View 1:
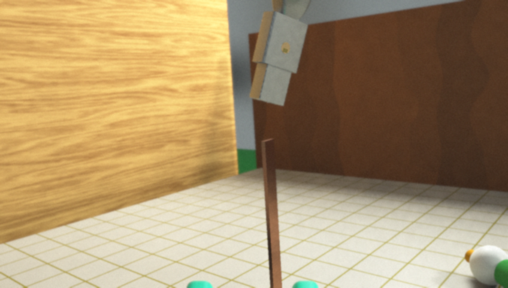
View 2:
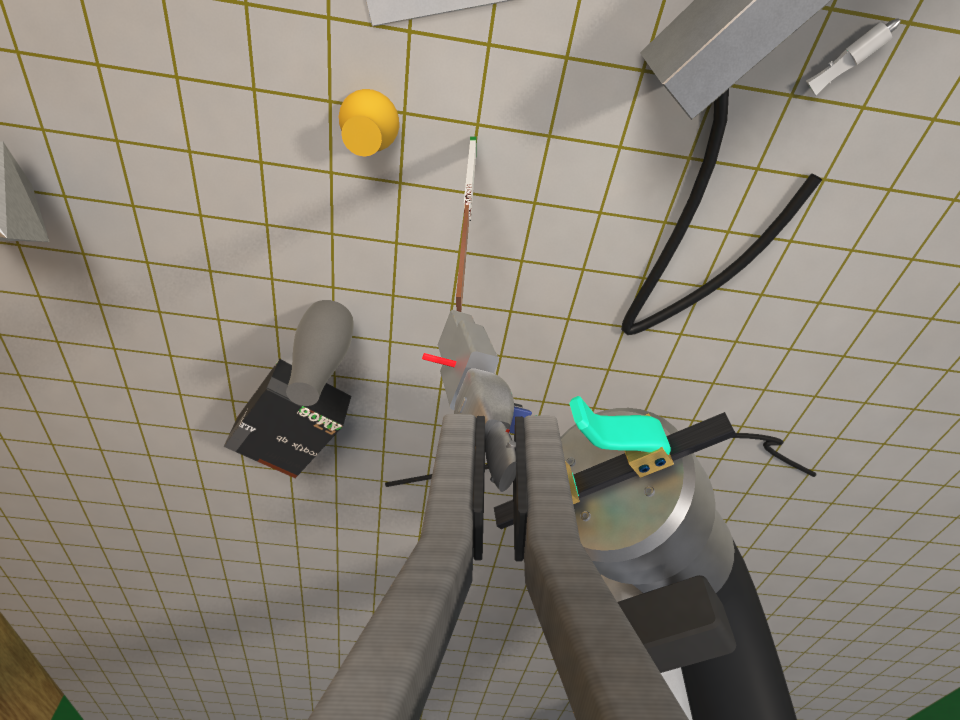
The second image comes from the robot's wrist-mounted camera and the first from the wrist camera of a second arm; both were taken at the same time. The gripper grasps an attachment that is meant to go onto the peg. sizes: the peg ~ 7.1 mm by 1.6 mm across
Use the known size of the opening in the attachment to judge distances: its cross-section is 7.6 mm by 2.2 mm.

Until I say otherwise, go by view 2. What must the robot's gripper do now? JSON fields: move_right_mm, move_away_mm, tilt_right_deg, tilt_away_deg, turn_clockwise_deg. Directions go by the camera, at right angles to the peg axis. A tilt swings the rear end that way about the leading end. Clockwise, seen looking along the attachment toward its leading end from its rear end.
{"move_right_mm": 0.5, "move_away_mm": 1.4, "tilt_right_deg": -11, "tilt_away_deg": 13, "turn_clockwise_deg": -22}
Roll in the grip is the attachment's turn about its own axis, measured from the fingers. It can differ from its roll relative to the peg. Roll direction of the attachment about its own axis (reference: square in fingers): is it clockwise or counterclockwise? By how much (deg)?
Clockwise, 21.1 degrees
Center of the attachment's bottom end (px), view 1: (266, 101)
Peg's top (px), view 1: (267, 140)
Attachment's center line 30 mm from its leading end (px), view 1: (284, 25)
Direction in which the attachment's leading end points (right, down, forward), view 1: [-0.23, 0.97, 0.07]
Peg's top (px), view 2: (458, 305)
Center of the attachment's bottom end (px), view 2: (454, 330)
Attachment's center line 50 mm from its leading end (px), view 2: (487, 420)
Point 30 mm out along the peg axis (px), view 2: (453, 366)
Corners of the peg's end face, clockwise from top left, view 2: (455, 296), (460, 296), (461, 314), (456, 314)
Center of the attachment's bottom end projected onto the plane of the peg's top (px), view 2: (457, 302)
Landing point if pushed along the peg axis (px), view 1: (268, 139)
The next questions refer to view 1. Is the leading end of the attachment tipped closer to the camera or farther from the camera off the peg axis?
Closer
